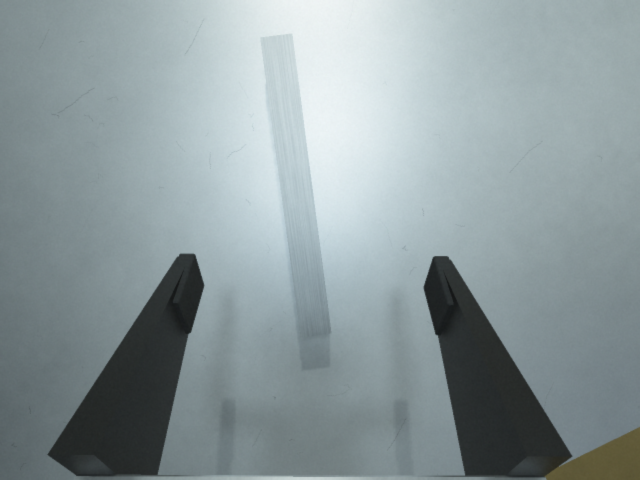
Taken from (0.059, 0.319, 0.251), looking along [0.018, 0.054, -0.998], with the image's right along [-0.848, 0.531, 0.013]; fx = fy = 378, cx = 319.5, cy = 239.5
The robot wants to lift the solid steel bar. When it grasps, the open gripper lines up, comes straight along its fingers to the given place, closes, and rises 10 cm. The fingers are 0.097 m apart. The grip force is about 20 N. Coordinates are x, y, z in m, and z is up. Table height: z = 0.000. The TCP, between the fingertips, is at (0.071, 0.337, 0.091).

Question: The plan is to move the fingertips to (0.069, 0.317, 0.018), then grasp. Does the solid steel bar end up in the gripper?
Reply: Yes

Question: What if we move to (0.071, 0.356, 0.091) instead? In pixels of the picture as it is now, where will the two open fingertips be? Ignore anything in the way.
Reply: (223, 305) and (449, 307)

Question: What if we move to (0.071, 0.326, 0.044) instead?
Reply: (214, 241) and (391, 243)
